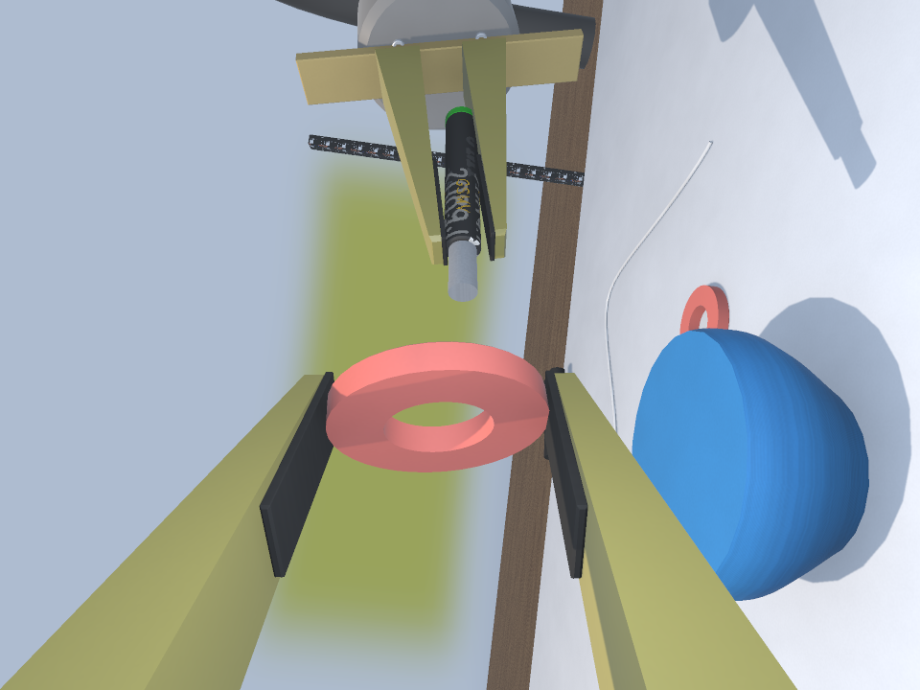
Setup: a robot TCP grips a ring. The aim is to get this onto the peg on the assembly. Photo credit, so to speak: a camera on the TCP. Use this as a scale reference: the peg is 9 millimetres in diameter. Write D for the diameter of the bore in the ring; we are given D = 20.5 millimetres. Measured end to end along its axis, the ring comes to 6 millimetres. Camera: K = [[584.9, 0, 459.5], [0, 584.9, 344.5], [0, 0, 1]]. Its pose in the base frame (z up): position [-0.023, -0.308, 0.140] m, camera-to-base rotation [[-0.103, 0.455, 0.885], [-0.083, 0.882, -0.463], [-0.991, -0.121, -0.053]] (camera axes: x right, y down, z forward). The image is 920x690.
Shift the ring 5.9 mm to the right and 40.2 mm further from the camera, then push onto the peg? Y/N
No. Tilt the ring's rear end 4.1° to the left, pivoting on its leading end. Then make that move, and slide it straight on.
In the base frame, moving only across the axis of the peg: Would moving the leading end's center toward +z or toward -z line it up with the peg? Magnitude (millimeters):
-z, 9.9 mm
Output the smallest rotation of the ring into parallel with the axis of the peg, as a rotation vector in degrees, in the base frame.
[4, 0, -1]
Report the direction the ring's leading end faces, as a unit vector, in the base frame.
[0.13, -0.98, 0.15]
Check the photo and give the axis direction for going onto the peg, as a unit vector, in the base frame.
[0.11, -0.99, 0.08]
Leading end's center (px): (437, 402)
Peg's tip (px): (462, 292)
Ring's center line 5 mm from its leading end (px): (438, 425)
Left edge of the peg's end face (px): (448, 292)
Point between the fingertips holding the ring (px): (440, 399)
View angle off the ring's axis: 61.1°
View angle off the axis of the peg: 51.1°
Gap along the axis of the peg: 59.3 mm
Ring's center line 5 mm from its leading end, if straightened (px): (437, 426)
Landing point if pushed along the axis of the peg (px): (441, 190)
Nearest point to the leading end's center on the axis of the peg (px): (464, 479)
